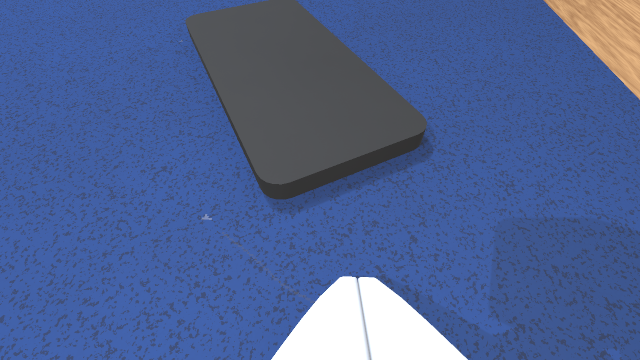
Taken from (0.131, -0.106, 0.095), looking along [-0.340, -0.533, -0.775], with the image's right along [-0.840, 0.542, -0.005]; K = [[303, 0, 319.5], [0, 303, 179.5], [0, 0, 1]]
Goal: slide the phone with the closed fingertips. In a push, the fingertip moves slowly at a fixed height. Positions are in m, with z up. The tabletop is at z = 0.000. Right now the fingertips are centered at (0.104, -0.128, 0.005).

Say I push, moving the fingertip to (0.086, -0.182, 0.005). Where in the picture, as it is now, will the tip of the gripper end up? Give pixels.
(313, 152)

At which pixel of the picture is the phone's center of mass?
(283, 68)

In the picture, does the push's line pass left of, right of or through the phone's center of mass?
Through it

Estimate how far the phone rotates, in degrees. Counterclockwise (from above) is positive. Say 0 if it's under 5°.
0
